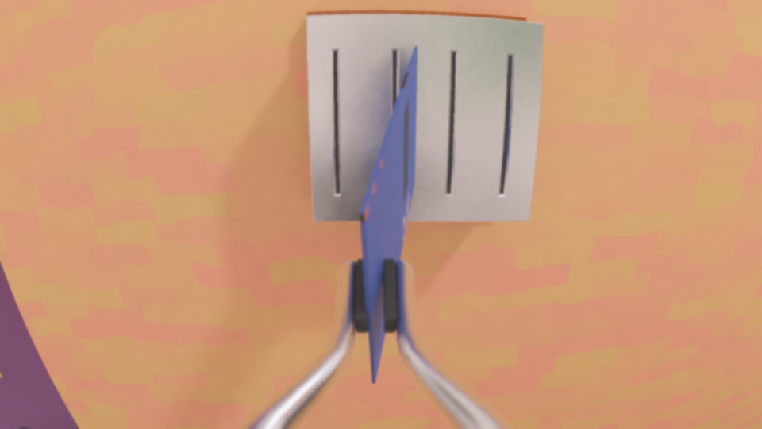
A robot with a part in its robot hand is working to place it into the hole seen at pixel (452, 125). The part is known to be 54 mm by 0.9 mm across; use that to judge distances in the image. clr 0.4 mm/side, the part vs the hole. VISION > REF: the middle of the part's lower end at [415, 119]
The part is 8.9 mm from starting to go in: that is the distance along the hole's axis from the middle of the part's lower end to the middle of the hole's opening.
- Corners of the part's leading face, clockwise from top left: [414, 49], [417, 49], [415, 179], [412, 179]
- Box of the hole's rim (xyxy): [447, 54, 456, 192]
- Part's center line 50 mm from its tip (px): [395, 207]
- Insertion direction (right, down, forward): [0.00, -0.34, 0.94]
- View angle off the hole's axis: 13°
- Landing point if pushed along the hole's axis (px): [413, 116]
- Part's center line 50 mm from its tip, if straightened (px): [433, 147]
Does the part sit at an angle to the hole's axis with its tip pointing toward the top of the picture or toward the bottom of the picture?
Up
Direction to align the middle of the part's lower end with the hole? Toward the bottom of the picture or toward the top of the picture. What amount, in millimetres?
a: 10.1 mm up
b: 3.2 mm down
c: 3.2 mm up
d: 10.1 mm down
b
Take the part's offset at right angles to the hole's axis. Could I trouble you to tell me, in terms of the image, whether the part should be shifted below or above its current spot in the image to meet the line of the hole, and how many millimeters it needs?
Below, 3.2 mm
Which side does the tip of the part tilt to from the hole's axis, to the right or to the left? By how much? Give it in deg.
Right, 10°
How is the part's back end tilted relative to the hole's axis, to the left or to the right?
Left
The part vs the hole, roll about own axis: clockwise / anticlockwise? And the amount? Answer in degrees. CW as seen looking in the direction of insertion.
0°
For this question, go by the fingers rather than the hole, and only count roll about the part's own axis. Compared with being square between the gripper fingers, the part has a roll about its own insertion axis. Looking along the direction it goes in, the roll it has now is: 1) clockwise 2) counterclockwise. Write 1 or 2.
2
